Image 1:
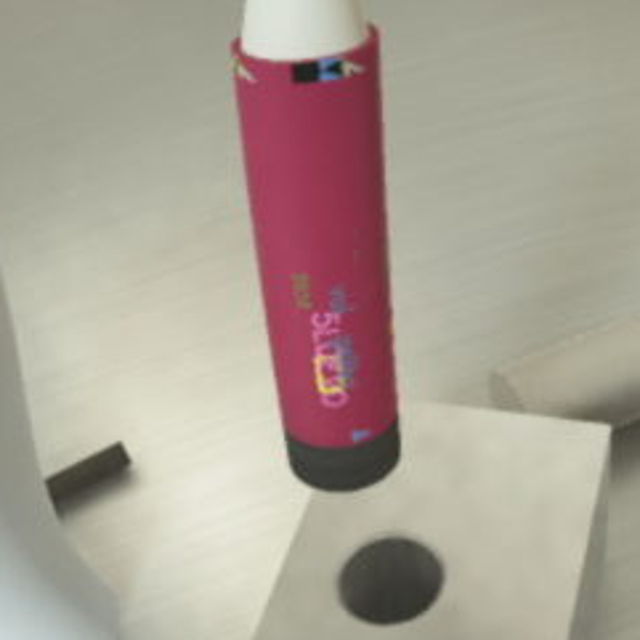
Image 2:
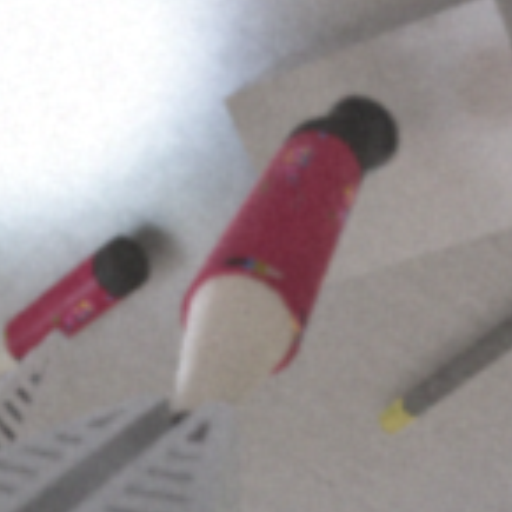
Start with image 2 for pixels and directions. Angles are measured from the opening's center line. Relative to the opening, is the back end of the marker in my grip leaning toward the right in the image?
Yes

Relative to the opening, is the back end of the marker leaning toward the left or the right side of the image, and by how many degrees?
Toward the right side, 8 degrees

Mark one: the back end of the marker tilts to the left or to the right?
right

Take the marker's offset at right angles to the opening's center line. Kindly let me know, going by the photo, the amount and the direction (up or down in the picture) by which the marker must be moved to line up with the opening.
Down, 4.9 mm

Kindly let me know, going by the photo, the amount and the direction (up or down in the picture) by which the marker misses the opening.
Up, 4.9 mm

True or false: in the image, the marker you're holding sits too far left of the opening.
False
